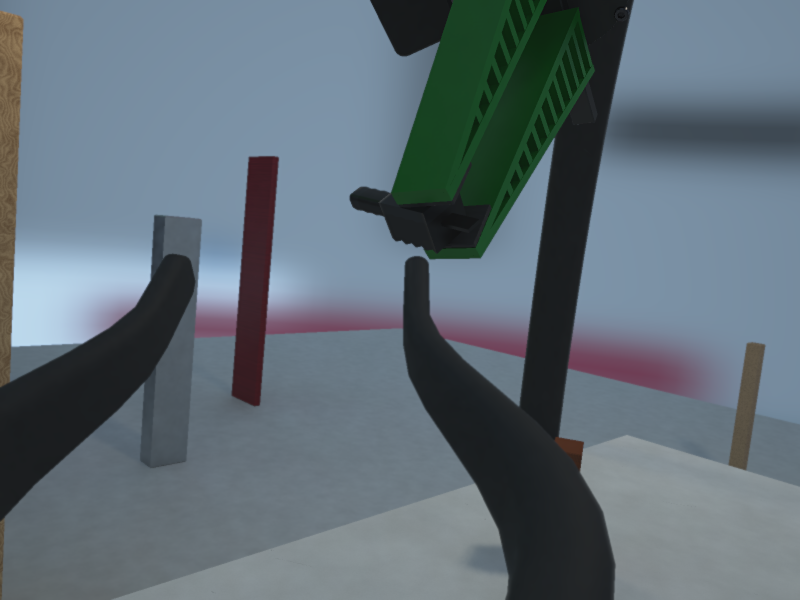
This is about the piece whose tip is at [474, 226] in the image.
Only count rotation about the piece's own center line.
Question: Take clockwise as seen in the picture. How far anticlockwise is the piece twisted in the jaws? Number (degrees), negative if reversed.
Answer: -10
